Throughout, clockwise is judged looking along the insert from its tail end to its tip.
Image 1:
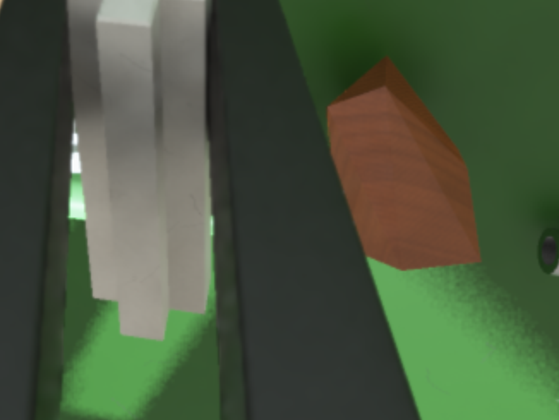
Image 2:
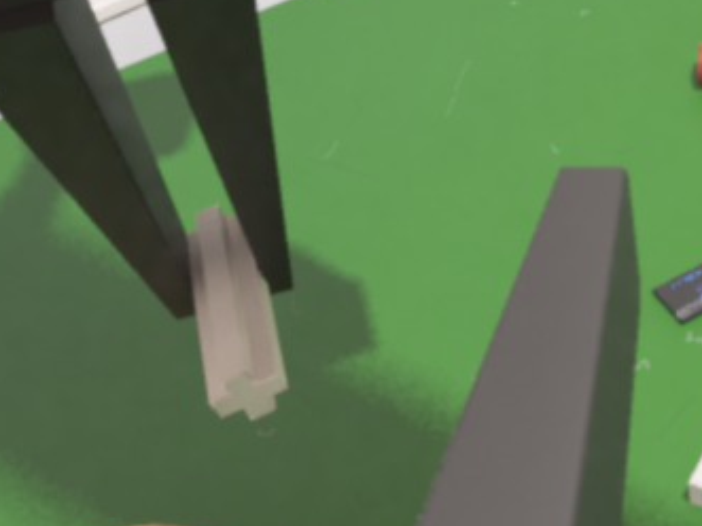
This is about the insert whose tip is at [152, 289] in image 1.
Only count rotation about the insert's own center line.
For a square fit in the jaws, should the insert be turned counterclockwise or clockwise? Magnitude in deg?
Counterclockwise, 11°
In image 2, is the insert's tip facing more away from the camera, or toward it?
Toward
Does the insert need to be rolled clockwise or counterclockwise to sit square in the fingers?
Counterclockwise
